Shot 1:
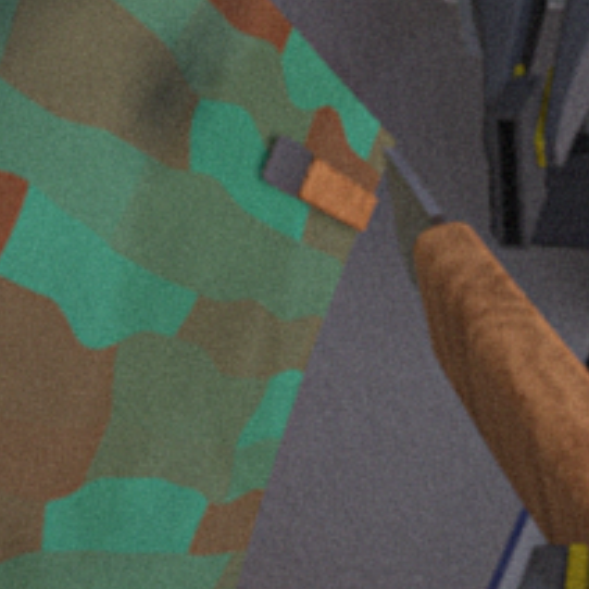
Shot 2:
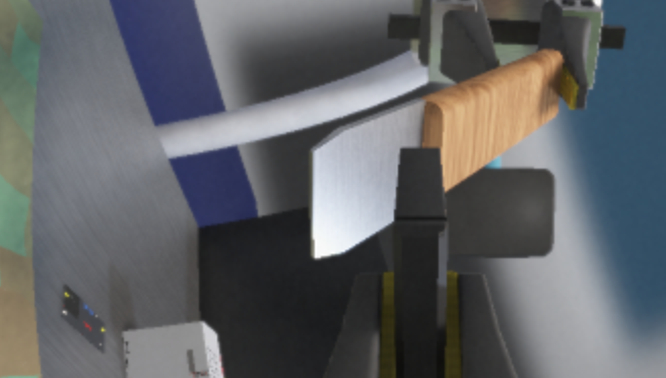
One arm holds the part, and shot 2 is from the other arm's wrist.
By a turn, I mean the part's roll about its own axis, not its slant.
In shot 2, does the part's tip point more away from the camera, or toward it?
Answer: toward
